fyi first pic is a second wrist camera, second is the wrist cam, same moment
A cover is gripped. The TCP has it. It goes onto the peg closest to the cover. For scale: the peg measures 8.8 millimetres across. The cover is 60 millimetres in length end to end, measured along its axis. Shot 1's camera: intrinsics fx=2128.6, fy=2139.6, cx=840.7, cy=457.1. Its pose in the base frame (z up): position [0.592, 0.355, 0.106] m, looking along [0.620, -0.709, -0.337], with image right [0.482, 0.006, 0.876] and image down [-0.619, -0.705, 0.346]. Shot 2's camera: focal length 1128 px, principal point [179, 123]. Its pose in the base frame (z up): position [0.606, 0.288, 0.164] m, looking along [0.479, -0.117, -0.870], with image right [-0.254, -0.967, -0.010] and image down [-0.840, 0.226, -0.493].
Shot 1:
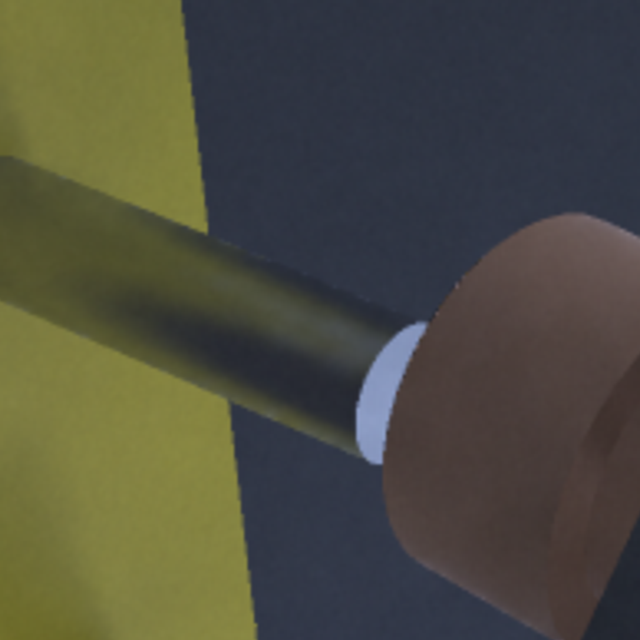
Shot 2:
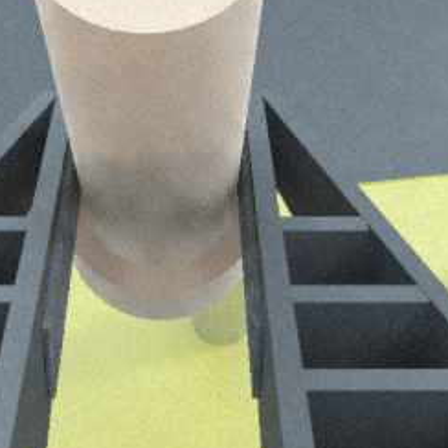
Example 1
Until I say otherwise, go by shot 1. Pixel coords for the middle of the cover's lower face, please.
[517, 394]

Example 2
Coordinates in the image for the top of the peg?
[403, 394]

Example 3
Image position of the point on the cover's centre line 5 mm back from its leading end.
[590, 431]

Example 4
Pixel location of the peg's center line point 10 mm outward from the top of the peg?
[544, 453]

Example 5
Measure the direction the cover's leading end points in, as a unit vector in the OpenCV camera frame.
[-0.81, -0.40, 0.42]

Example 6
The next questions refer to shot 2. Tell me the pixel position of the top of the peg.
[226, 223]

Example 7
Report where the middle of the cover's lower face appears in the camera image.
[161, 227]

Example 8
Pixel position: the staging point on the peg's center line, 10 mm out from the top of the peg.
[228, 185]

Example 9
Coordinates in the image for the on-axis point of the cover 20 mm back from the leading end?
[158, 161]

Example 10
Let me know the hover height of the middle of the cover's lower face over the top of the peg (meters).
0.012

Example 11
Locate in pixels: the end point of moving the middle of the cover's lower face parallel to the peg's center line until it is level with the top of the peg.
[164, 269]

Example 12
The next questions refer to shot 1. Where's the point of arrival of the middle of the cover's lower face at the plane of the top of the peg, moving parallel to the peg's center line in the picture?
[338, 320]

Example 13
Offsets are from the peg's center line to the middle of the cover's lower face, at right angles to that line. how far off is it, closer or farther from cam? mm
closer, 9 mm

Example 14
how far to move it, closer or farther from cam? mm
farther, 9 mm

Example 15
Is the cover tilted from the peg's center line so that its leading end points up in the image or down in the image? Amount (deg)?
4 deg up

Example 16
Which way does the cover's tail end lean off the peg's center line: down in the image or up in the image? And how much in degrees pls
4 deg down

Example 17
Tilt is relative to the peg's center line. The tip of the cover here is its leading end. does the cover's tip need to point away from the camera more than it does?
no

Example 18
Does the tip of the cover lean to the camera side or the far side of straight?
It leans to the far side, by 5°.

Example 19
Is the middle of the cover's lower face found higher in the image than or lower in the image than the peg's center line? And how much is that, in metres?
0.002 m higher

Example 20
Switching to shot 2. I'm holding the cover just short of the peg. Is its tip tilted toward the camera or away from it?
Away from the camera.

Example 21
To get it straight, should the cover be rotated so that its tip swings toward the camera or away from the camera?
Toward the camera
